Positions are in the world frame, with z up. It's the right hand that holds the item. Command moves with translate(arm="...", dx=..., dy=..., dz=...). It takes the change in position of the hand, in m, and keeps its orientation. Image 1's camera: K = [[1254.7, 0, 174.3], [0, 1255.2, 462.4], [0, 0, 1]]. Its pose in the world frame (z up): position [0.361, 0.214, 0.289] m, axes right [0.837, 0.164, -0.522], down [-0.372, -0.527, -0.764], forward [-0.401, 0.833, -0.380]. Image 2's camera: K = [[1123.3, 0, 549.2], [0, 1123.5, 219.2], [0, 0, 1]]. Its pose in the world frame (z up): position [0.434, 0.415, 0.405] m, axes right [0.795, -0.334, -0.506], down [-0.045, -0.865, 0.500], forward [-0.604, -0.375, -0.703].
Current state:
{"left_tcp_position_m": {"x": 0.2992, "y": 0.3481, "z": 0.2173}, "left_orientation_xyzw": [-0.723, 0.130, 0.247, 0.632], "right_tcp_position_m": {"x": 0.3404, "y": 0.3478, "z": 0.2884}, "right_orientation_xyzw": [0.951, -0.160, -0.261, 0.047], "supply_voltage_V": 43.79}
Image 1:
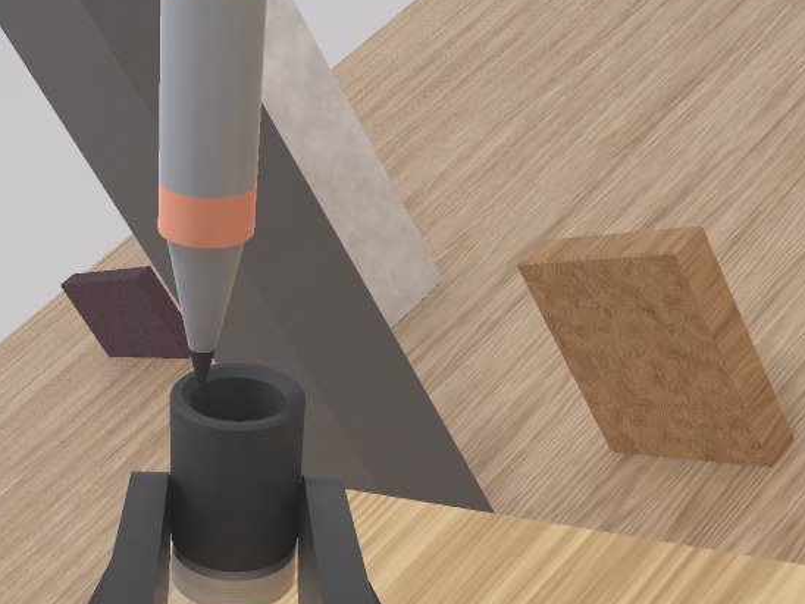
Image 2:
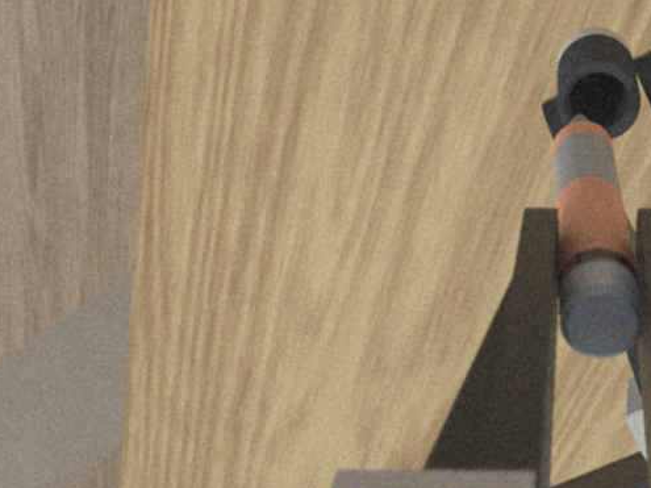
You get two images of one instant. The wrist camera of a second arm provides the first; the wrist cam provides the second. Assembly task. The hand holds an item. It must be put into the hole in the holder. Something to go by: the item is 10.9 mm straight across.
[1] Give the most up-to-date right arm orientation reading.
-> [0.951, -0.160, -0.261, 0.047]

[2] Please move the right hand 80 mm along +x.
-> translate(arm="right", dx=0.0800, dy=0.0000, dz=0.0000)

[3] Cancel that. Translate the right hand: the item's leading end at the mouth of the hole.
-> translate(arm="right", dx=0.0031, dy=0.0007, dz=-0.0035)
